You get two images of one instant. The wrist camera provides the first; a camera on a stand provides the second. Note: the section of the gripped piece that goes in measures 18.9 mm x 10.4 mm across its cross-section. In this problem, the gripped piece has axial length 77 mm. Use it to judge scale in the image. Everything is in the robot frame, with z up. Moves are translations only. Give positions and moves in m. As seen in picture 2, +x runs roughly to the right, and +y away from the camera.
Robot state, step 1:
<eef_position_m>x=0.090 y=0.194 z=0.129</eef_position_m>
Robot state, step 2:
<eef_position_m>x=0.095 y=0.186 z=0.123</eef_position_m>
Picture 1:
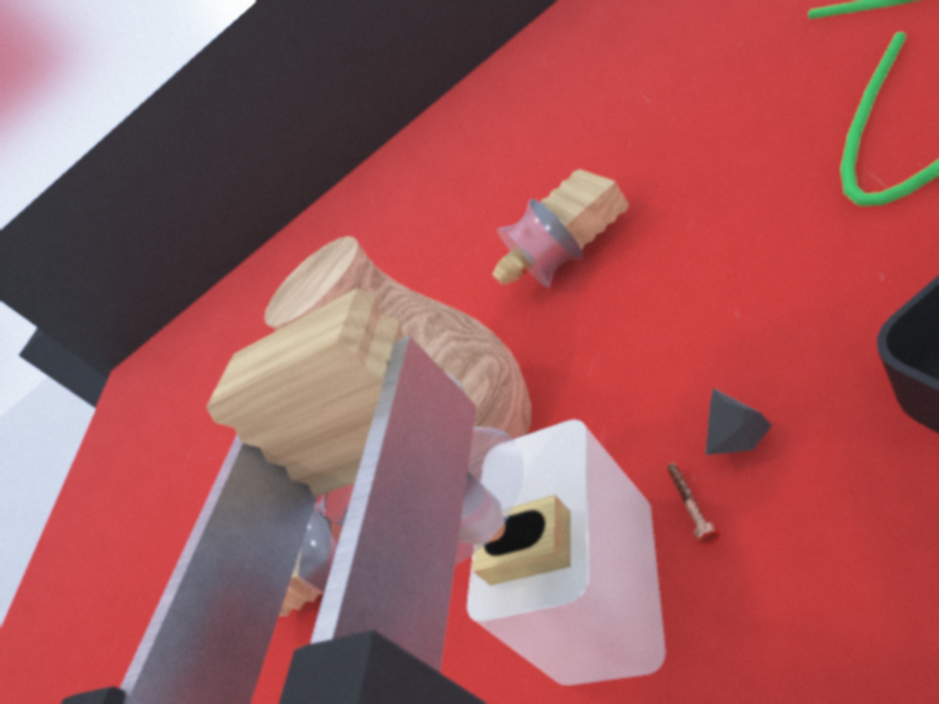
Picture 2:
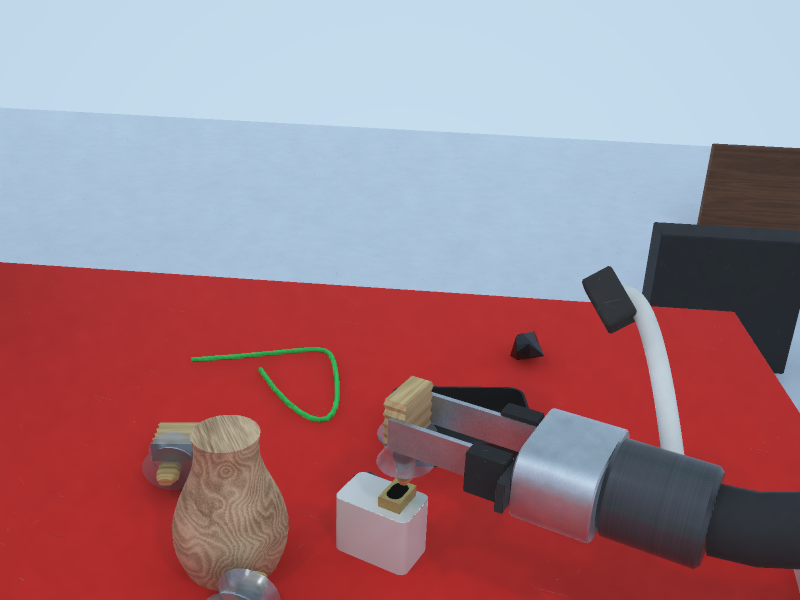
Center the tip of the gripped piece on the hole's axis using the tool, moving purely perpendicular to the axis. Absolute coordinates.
x=0.090 y=0.189 z=0.123
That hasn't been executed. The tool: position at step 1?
x=0.090 y=0.194 z=0.129
